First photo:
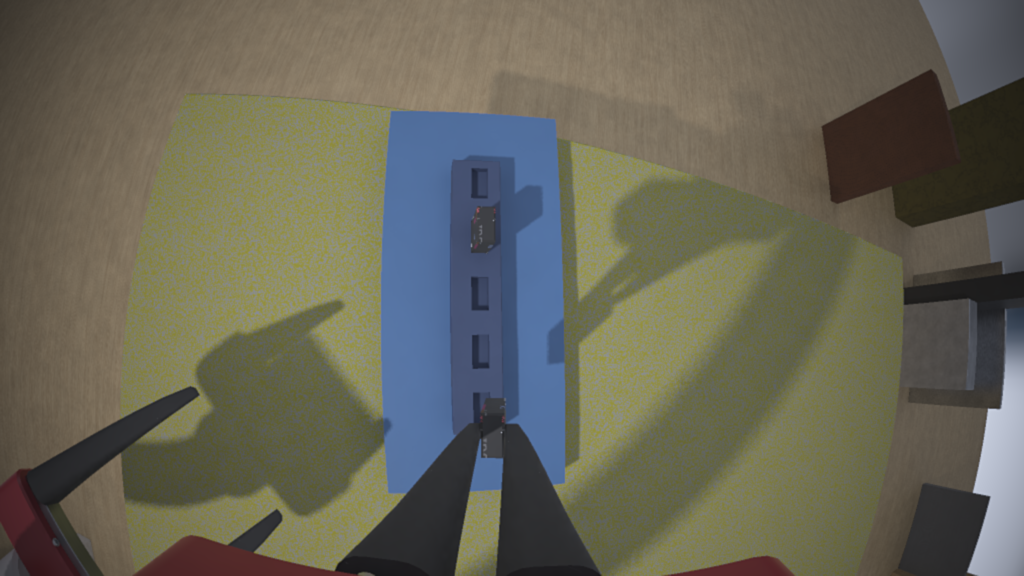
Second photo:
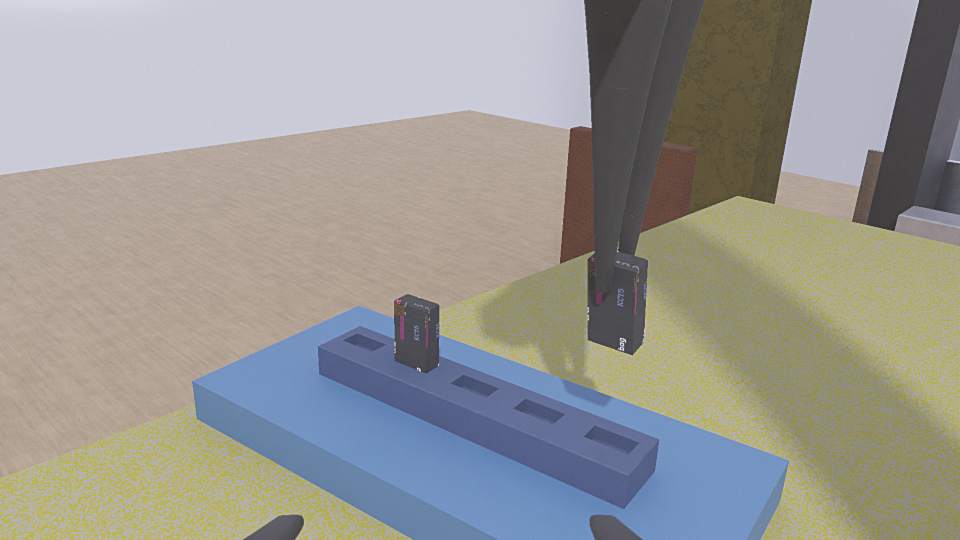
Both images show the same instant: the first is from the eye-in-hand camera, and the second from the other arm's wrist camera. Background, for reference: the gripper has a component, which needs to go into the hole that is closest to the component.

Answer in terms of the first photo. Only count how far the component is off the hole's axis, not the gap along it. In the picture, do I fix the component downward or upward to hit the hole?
Fix it downward in the picture.
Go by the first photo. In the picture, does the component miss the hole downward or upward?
It misses upward in the picture.
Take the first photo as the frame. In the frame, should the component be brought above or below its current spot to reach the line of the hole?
Below
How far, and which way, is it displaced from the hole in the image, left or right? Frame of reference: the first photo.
2 mm right
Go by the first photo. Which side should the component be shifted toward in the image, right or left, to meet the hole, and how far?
Left, 2 mm
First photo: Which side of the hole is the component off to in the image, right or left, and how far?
Right, 2 mm
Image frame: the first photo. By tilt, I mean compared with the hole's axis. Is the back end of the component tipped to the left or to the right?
left
